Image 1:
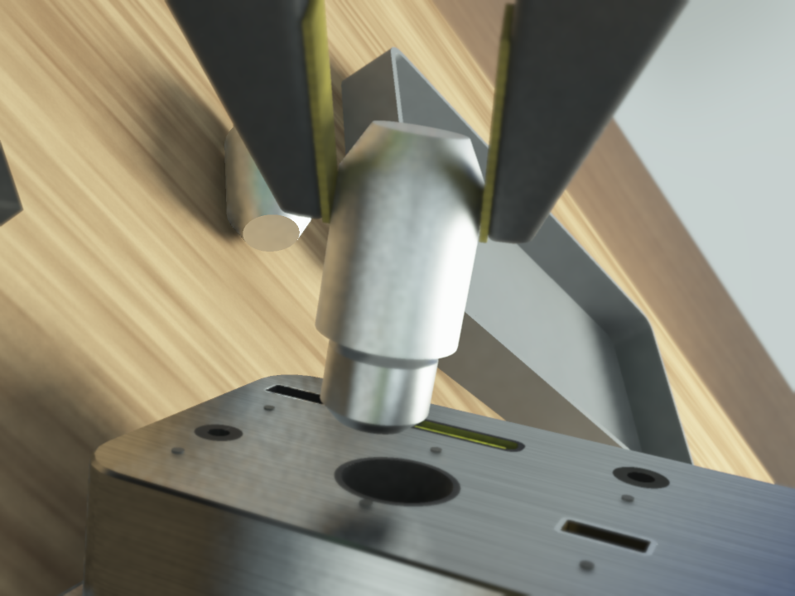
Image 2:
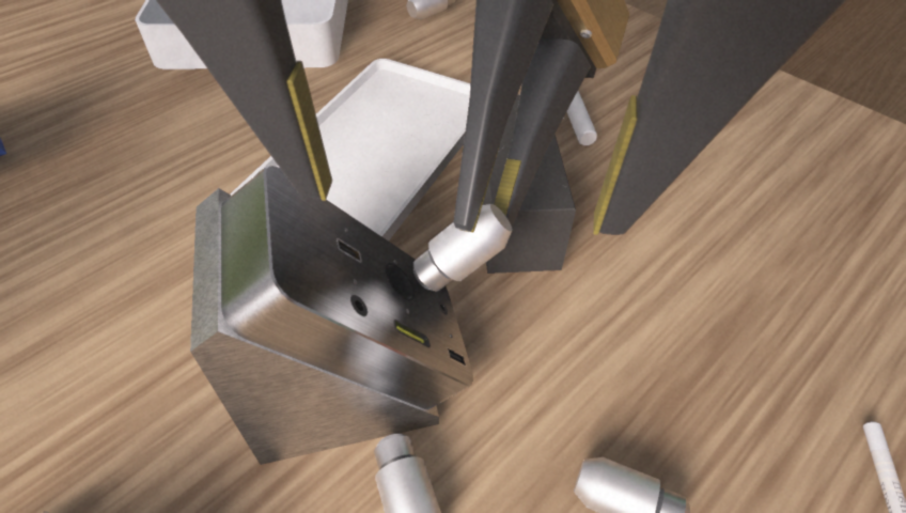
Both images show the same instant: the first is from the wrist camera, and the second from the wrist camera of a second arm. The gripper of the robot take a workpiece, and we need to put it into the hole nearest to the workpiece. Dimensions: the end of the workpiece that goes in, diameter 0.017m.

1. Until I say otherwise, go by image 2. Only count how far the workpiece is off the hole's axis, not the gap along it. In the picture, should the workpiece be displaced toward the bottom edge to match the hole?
No
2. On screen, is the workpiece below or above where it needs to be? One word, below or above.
below
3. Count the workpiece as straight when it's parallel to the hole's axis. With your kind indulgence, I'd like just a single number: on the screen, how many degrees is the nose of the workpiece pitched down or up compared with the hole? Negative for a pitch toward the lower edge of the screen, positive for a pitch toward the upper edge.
-3.9°
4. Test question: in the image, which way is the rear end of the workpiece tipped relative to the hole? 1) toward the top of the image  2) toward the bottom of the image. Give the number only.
1
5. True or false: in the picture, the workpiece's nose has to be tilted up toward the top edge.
True
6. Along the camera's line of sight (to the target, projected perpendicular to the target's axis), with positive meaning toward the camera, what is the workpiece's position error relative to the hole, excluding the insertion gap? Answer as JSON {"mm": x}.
{"mm": -3.8}
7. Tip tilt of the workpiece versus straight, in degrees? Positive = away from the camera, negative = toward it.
+2.0°
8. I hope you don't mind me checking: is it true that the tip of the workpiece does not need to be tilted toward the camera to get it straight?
No
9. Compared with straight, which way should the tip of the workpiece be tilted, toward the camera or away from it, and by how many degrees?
Toward the camera, 2.0°
